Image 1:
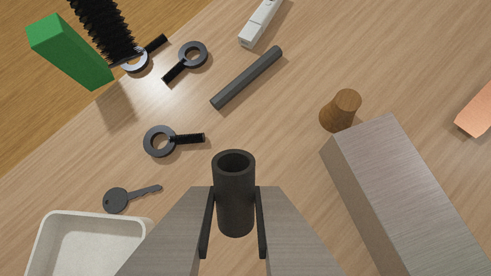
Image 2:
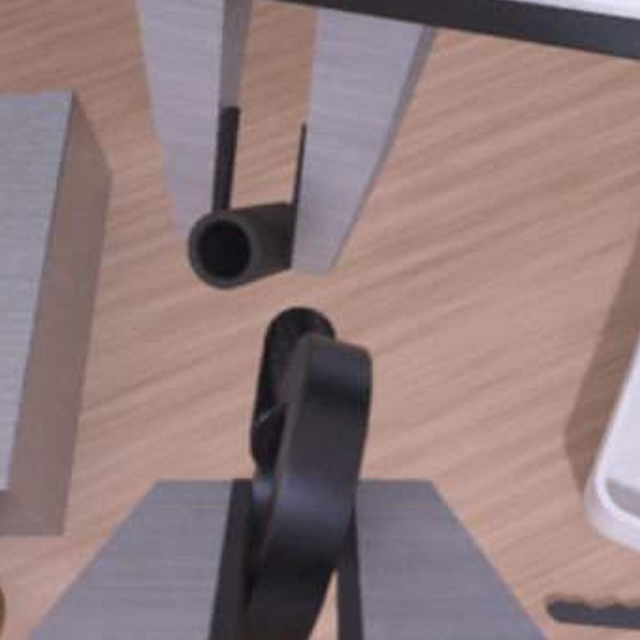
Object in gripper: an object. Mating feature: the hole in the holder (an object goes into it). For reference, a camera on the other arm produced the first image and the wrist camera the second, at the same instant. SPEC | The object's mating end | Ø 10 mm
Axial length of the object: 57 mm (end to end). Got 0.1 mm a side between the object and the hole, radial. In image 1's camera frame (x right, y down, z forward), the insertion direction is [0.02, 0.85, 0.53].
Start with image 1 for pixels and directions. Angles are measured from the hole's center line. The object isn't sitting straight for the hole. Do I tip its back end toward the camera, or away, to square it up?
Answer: Toward
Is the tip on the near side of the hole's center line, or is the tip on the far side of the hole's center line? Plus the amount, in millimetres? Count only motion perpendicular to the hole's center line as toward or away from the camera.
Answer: 9.9 mm to the far side
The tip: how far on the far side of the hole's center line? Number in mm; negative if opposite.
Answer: 9.9
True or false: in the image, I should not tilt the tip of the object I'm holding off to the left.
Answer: False
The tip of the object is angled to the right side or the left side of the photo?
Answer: It is angled to the right side.
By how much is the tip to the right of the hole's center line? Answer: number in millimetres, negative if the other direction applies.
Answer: -24.9
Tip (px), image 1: (127, 61)
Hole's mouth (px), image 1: (233, 161)
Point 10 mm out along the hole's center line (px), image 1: (232, 134)
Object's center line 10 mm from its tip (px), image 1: (104, 21)
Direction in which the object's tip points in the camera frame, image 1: [0.36, 0.84, 0.40]
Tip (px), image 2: (300, 338)
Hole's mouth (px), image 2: (222, 250)
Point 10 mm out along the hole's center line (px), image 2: (197, 256)
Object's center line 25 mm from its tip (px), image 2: (296, 418)
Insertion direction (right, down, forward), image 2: [0.32, -0.15, 0.94]
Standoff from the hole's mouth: 30.6 mm
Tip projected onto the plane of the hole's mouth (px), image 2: (362, 304)
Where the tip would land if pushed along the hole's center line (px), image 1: (152, 156)
